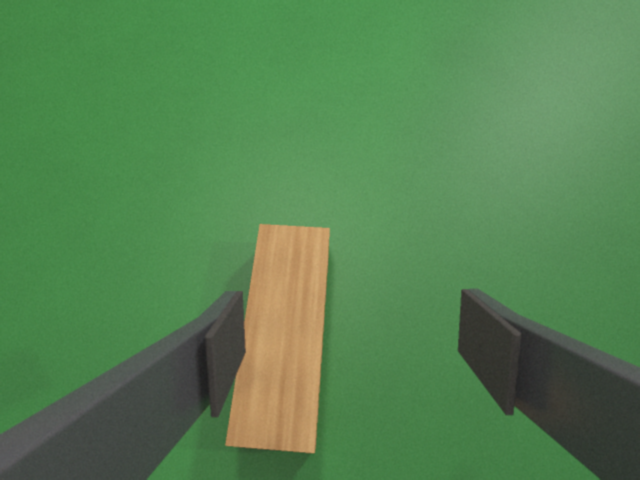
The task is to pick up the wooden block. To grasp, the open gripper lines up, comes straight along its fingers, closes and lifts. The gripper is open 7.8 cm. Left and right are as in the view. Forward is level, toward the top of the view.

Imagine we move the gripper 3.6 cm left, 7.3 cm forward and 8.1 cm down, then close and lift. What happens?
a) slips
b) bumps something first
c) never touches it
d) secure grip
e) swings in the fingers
d

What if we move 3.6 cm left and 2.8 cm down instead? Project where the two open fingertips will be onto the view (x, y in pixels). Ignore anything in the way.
[174, 336] and [354, 334]

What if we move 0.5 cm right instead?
[258, 322] and [472, 320]
